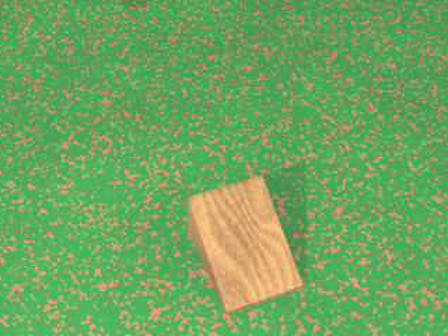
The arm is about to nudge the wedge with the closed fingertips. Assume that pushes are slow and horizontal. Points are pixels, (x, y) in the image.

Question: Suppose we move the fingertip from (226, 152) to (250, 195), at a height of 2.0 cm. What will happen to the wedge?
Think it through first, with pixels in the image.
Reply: In the image, it goes mostly down.
The center of mass is at (238, 237). Projected to the push's height, it's at (239, 222).
The push's line passes right of the center of mass.
Pushing down, right of the center of mass, turns it clockwise.
Answer: It slides, and turns clockwise by about 15° (seen from above).
